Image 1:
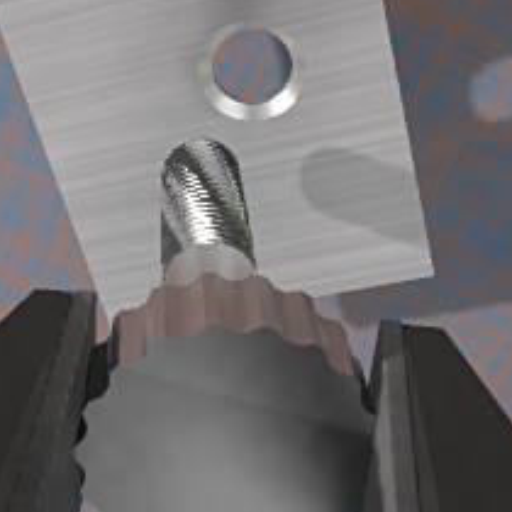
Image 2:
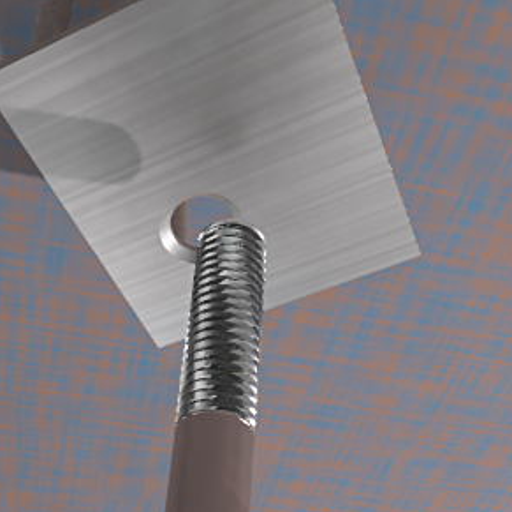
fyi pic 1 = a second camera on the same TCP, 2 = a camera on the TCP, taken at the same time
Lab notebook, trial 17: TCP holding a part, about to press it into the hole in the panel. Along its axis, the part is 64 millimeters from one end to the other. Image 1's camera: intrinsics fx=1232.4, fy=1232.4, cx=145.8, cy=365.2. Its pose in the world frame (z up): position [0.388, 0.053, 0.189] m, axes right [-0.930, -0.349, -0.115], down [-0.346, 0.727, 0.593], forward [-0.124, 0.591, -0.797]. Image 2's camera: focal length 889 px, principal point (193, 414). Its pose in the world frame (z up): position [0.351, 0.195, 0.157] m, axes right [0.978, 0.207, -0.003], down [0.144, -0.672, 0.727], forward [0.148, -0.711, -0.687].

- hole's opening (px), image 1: (251, 71)
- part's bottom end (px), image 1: (200, 174)
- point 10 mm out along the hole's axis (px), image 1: (247, 104)
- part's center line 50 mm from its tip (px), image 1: (219, 374)
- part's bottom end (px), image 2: (232, 243)
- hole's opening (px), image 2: (202, 229)
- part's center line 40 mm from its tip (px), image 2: (209, 488)
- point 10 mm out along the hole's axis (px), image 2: (202, 268)
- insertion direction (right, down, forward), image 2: [0.00, -0.73, 0.69]
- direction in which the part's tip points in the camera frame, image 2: [0.09, -0.82, 0.57]
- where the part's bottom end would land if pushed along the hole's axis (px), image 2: (229, 185)
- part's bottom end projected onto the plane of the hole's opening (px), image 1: (208, 121)
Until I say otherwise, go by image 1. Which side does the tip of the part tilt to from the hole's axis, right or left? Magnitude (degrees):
left, 6°
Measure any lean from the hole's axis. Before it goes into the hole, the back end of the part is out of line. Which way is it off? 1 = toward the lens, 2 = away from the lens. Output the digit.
1
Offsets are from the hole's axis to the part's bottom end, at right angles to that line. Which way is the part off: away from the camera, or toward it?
away
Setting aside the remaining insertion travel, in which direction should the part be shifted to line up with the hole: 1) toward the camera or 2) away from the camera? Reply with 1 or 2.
1
